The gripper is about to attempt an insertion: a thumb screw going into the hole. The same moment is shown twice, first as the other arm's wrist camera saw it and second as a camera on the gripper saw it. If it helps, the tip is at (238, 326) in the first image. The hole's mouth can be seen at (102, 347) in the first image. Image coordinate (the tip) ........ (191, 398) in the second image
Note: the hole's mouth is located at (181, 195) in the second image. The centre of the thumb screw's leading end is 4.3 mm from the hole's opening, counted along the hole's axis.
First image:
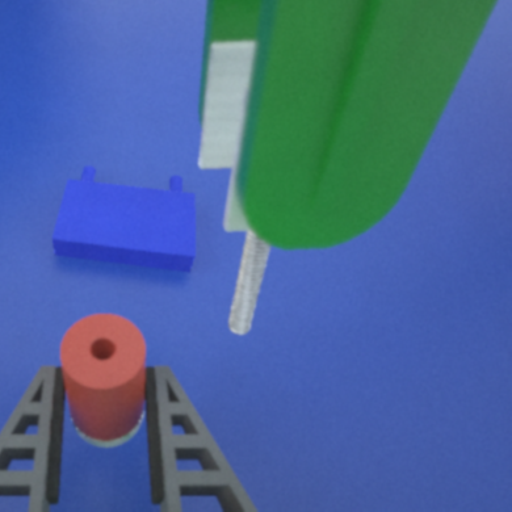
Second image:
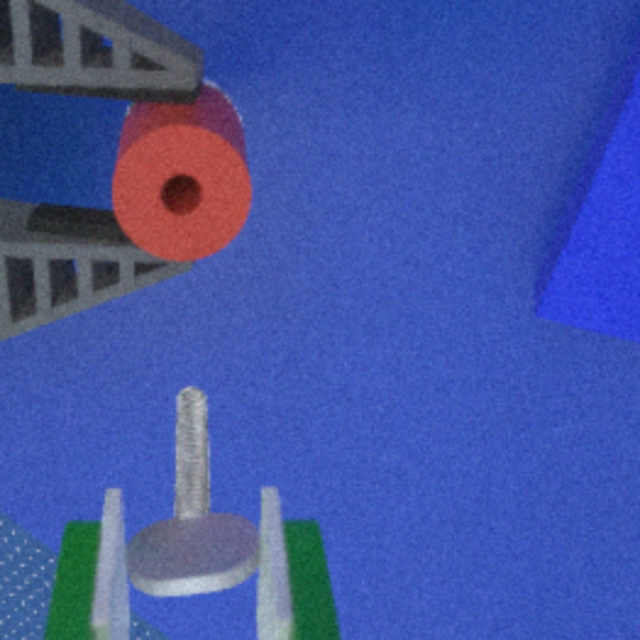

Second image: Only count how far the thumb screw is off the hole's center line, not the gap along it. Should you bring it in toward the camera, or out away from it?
In toward the camera
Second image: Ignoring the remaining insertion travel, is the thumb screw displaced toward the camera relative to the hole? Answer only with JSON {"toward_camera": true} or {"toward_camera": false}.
{"toward_camera": false}
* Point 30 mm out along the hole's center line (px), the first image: (96, 256)
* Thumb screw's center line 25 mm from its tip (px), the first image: (256, 247)
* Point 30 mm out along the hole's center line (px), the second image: (180, 284)
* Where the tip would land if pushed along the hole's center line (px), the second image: (191, 385)
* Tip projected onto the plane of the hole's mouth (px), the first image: (236, 337)
